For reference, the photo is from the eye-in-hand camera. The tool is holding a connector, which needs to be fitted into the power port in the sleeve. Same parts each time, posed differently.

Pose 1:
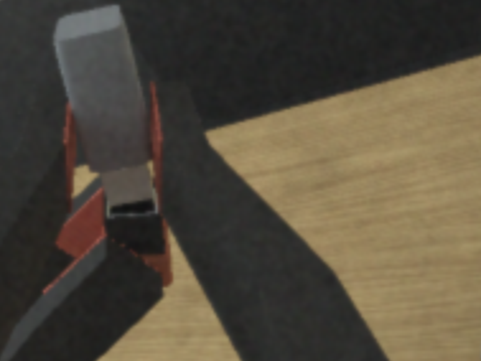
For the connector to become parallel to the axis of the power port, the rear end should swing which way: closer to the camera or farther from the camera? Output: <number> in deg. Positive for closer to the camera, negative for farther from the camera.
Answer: 2.9

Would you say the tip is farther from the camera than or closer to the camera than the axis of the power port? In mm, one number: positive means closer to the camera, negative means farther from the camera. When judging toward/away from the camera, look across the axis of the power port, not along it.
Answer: 3.8

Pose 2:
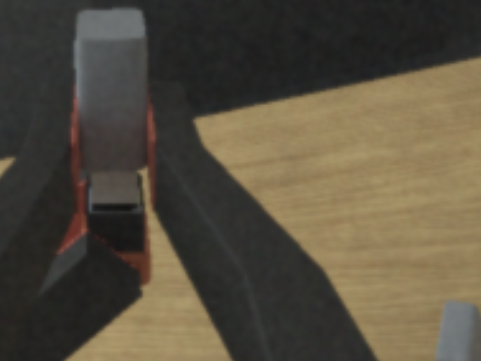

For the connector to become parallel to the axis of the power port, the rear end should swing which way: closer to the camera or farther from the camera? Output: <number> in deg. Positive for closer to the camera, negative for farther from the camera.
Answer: 0.0

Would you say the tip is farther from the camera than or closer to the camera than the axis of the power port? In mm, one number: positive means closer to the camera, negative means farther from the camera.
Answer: 0.0

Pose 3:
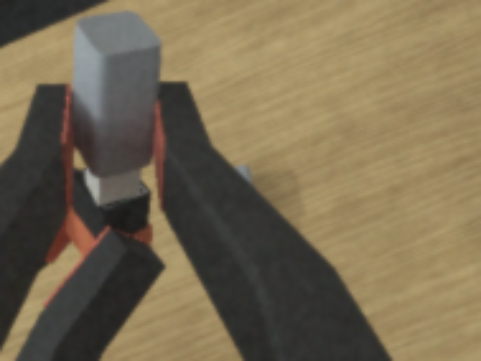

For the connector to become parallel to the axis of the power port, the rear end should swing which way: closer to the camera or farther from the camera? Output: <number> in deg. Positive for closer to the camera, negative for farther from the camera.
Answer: 0.0

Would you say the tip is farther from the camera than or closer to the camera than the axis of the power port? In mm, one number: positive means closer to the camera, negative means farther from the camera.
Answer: 1.6

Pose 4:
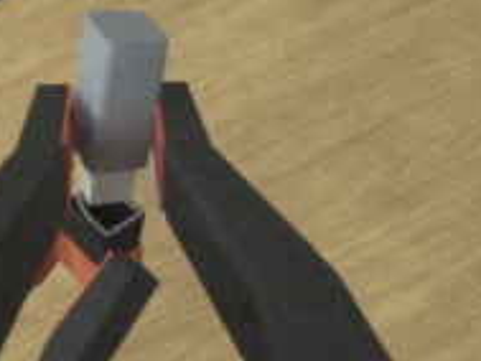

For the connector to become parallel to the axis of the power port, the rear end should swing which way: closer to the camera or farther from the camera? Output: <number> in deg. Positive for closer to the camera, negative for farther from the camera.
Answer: 7.4

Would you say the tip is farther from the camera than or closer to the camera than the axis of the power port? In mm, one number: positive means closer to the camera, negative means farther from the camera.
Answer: 4.6

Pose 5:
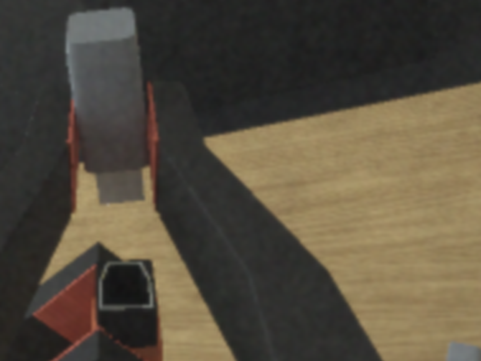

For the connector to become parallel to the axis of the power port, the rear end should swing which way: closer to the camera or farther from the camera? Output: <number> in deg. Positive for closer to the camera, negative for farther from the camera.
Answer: -0.7

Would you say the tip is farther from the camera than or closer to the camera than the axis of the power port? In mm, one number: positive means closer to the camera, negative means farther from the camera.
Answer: -12.4

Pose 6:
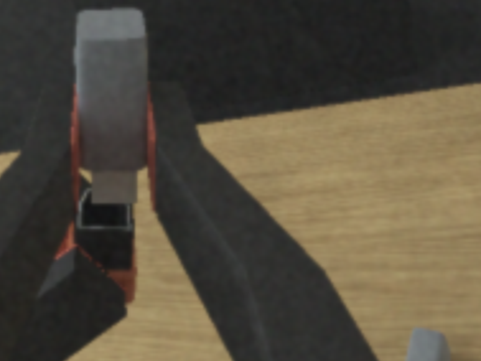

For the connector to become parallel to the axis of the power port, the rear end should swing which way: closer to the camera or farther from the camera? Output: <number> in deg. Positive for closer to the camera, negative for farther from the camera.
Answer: -0.4

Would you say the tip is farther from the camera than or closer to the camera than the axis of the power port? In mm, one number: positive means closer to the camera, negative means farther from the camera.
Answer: -3.9

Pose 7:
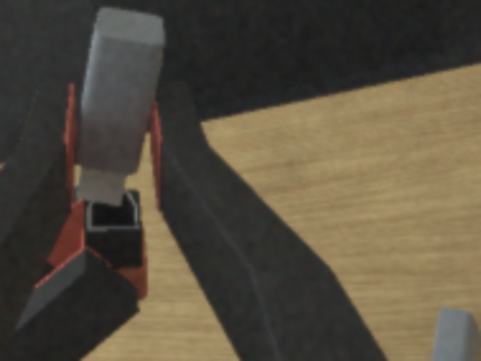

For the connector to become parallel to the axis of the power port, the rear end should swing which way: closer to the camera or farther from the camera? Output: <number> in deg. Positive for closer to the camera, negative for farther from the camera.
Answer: -0.5

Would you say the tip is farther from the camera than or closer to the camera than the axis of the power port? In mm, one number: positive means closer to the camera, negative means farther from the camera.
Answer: 1.8

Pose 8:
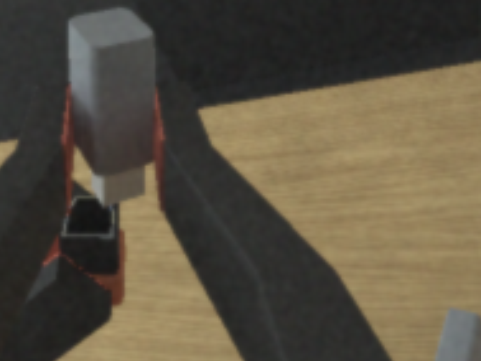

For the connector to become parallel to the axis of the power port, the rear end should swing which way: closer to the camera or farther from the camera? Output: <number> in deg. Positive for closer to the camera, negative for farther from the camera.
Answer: 0.0

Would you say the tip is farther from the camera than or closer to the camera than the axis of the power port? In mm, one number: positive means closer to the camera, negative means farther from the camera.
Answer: 0.0
